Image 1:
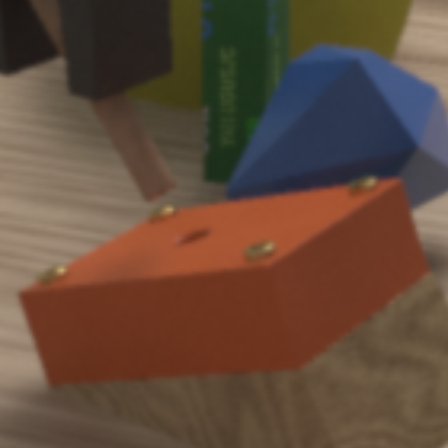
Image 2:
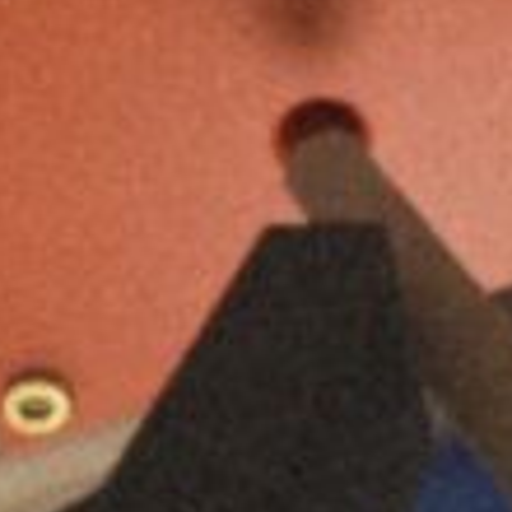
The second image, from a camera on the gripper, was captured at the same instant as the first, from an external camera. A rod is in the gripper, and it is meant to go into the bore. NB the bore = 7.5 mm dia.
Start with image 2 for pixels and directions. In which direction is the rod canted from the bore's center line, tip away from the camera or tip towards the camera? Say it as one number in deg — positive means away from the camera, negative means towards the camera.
4.0
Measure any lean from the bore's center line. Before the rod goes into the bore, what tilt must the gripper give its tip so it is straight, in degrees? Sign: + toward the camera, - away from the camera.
+4.0°
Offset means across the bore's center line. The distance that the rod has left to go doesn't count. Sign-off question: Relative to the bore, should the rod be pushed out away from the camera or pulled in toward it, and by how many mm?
Out away from the camera, 3.2 mm
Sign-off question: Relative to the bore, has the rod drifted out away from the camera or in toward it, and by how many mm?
In toward the camera, 3.2 mm
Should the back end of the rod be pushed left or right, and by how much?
Left, 16.9°
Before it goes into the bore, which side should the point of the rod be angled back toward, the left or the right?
It should be angled back toward the right.
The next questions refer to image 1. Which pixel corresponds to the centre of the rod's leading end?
[161, 194]
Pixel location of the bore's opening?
[190, 237]
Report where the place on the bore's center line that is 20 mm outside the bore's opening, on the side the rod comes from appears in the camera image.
[160, 144]
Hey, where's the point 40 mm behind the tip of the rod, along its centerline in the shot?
[63, 21]
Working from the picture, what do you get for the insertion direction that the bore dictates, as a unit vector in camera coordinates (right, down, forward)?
[0.29, 0.95, 0.15]
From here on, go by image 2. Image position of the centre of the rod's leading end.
[324, 168]
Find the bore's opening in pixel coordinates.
[322, 138]
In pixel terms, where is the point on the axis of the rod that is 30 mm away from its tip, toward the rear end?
[464, 346]
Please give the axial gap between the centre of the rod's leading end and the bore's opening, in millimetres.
10.5 mm
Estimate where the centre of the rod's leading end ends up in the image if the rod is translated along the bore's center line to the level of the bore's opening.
[321, 107]
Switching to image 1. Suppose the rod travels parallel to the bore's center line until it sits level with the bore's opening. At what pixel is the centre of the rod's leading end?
[178, 243]
